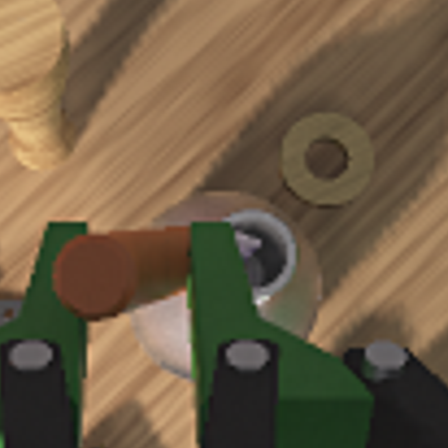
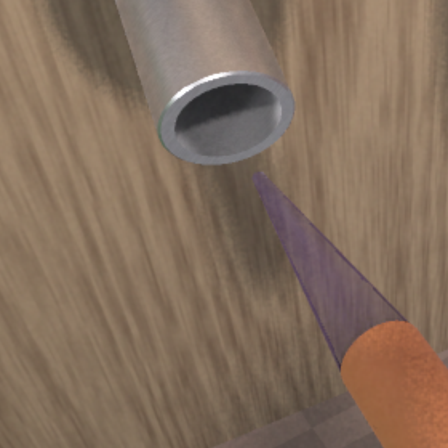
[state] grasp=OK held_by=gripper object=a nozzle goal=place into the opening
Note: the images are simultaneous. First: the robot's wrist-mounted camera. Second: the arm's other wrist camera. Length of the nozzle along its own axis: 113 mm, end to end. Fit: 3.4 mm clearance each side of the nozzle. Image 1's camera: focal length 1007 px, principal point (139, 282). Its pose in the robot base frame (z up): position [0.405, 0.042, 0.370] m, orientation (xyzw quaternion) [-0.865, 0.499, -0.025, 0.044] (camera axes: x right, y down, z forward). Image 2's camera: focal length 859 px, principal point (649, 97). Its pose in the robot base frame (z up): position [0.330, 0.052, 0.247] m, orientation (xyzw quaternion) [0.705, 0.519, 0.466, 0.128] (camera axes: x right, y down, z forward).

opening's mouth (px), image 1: (252, 254)
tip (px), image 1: (256, 243)
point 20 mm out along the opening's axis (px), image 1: (262, 242)
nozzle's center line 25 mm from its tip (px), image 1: (235, 247)
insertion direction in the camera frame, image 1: [0.00, 0.10, 0.99]
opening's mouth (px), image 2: (229, 121)
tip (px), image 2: (258, 177)
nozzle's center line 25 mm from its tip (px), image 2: (313, 257)
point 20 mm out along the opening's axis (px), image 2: (263, 208)
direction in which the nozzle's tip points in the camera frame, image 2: [-0.62, -0.39, 0.68]
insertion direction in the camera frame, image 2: [-0.52, -0.66, 0.53]
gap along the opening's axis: 13.5 mm
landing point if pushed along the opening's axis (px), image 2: (235, 119)
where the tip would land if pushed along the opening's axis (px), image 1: (249, 251)
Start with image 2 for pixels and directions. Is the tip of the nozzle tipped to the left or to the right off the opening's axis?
left
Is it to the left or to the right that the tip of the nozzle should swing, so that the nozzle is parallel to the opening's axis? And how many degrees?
6 deg right
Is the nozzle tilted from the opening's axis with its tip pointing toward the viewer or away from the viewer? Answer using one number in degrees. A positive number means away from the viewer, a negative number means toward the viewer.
18
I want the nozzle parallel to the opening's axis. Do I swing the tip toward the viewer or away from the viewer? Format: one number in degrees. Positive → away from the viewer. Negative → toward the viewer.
-18
